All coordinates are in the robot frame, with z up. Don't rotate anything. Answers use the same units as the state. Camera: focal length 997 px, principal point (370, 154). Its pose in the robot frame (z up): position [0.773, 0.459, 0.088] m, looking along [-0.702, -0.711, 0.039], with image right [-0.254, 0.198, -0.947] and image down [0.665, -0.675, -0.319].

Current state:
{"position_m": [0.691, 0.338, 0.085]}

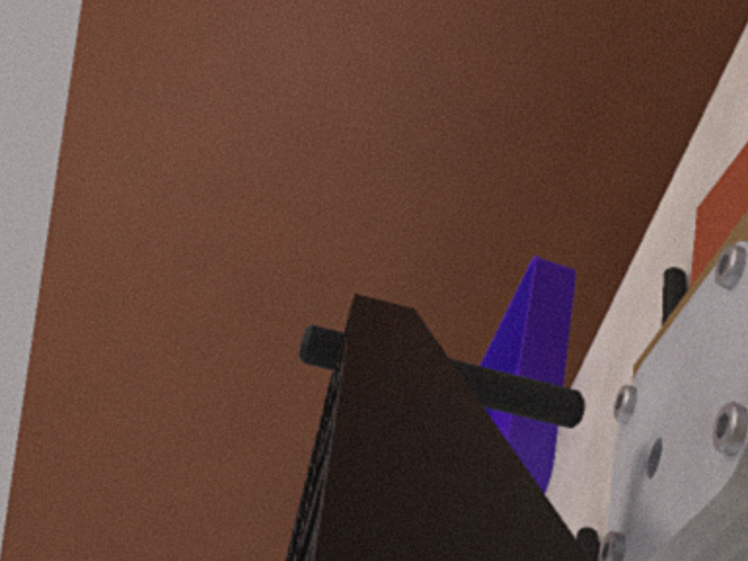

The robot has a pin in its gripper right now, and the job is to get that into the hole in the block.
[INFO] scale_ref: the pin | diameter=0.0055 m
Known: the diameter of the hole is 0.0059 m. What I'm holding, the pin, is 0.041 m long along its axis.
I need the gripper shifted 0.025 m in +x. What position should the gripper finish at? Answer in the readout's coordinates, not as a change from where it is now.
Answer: [0.716, 0.338, 0.085]
